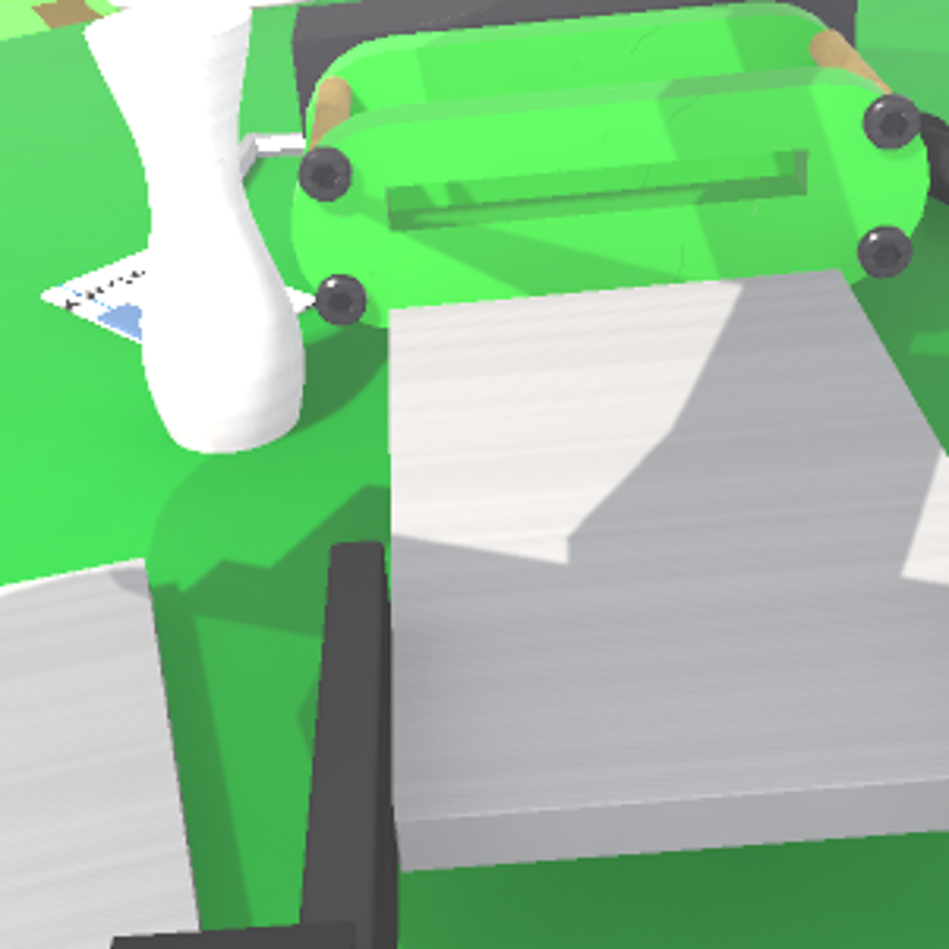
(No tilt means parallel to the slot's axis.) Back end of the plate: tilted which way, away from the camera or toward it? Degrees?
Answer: Away from the camera, 2.1°
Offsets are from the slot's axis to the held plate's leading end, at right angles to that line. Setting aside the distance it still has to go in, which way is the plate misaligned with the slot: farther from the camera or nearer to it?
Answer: Farther
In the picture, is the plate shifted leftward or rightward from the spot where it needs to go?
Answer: It's shifted leftward.
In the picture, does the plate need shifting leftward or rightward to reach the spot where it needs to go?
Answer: It needs shifting rightward.
